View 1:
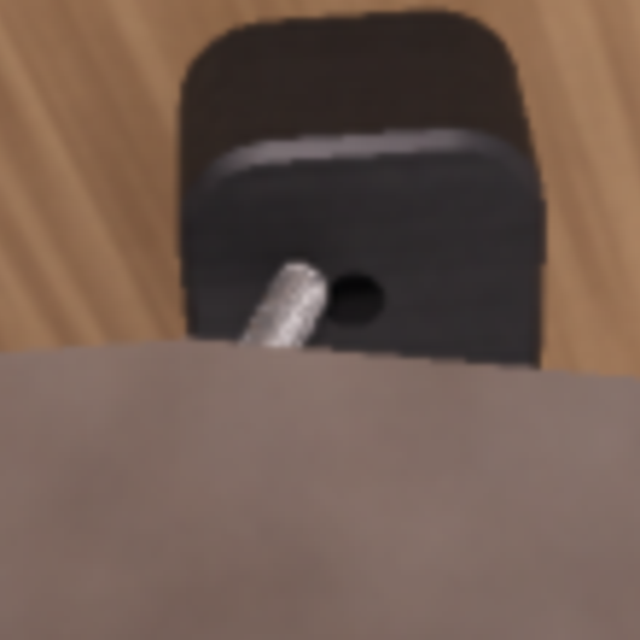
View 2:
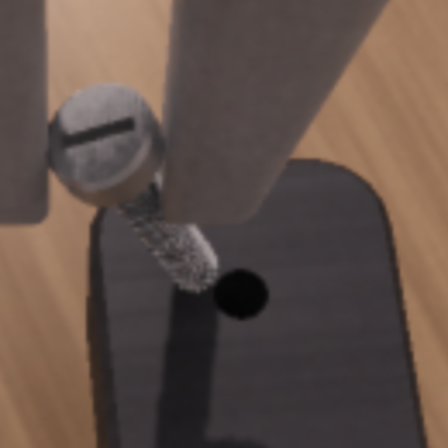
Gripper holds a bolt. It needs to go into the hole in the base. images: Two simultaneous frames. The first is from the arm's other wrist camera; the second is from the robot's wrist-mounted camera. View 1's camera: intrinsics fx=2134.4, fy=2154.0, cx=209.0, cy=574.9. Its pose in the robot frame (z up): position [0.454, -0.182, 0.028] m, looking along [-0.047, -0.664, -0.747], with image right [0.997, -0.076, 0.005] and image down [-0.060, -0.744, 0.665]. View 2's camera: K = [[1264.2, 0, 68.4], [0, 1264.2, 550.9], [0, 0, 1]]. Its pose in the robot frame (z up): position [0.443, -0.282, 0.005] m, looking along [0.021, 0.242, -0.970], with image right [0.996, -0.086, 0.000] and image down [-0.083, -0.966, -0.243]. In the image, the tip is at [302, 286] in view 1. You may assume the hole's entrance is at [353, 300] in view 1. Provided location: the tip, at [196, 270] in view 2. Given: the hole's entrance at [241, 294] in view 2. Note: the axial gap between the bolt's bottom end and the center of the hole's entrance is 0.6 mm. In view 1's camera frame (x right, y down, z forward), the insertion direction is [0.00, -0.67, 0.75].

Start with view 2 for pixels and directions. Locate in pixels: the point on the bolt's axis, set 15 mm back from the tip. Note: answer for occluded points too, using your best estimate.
[120, 166]
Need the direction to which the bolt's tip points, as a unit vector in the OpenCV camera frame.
[0.36, 0.16, 0.92]
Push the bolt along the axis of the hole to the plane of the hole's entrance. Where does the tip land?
[195, 275]
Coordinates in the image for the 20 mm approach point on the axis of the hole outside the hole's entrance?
[296, 110]
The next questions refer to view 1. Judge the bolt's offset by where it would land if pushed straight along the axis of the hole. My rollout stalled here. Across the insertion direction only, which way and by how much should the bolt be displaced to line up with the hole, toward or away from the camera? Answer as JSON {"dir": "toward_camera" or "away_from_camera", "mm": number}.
{"dir": "away_from_camera", "mm": 1.6}
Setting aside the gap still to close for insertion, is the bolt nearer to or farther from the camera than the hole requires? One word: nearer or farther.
nearer
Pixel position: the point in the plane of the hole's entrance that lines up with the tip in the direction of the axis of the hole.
[301, 280]
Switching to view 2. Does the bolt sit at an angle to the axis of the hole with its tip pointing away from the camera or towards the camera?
away
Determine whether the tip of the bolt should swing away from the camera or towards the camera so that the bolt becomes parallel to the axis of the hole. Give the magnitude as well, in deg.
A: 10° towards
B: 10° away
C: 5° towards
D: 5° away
A
